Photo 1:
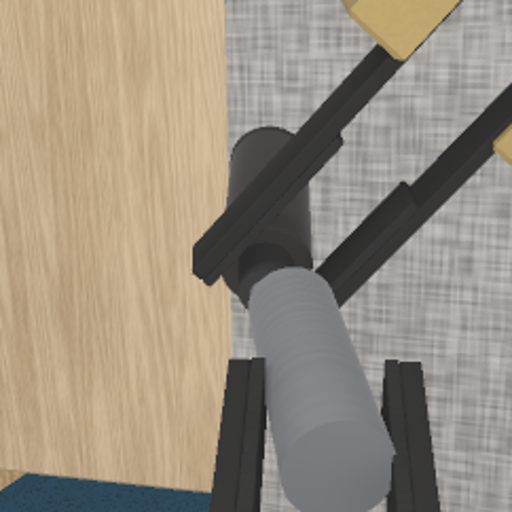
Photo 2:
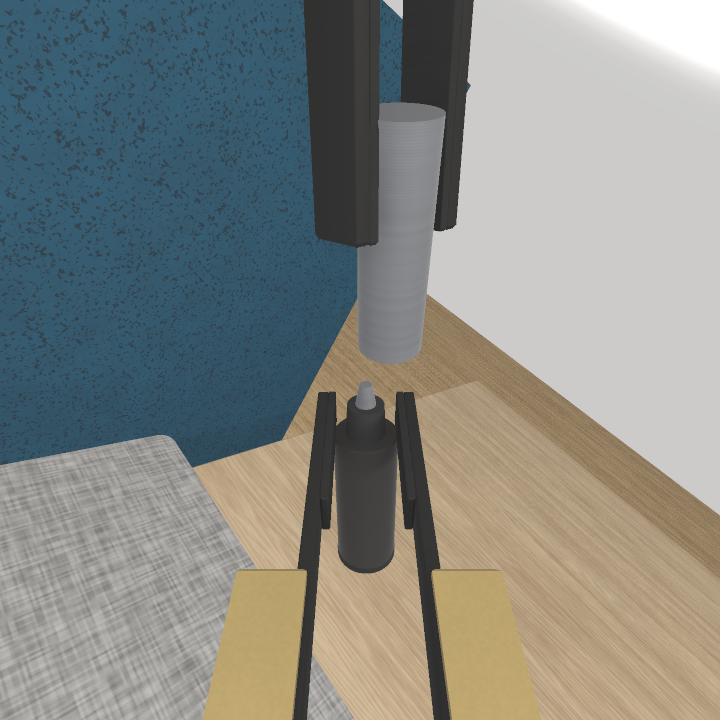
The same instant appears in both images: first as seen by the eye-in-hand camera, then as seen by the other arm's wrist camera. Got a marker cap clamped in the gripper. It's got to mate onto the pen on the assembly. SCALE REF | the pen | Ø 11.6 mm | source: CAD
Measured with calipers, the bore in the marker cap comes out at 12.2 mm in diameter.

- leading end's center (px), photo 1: [291, 306]
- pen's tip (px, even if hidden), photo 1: [264, 311]
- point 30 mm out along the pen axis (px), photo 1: [261, 413]
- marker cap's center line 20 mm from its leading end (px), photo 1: [308, 363]
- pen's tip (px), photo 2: [365, 384]
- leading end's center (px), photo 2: [389, 344]
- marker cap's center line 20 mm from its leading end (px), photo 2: [393, 265]
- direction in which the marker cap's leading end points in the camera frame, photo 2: [0.00, 0.77, 0.64]
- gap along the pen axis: 18.9 mm
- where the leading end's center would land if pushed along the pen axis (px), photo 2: [387, 412]
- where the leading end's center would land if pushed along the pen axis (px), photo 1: [290, 249]
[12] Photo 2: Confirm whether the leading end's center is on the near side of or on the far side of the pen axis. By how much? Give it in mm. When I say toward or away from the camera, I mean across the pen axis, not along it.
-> near side, 13.1 mm
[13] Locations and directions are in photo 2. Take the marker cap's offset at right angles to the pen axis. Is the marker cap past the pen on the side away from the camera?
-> No
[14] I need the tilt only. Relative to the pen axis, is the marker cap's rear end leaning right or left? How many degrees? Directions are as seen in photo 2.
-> right, 1 degree
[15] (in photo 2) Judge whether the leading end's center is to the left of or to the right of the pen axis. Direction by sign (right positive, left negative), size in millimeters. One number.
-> 5.8
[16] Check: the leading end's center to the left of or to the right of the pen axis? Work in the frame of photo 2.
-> right
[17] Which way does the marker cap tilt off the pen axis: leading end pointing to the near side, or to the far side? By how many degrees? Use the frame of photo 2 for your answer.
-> far side, 11 degrees
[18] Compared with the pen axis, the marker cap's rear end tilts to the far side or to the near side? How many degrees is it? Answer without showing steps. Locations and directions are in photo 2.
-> near side, 11 degrees
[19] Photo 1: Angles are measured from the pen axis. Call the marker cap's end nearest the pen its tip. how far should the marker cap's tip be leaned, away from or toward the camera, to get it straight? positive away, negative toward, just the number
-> -8°
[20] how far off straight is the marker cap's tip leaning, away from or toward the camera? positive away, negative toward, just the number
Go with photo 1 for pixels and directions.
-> +8°
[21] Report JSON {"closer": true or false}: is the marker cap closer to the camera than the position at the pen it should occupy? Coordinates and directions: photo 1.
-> {"closer": true}
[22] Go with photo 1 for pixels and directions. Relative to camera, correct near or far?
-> Far
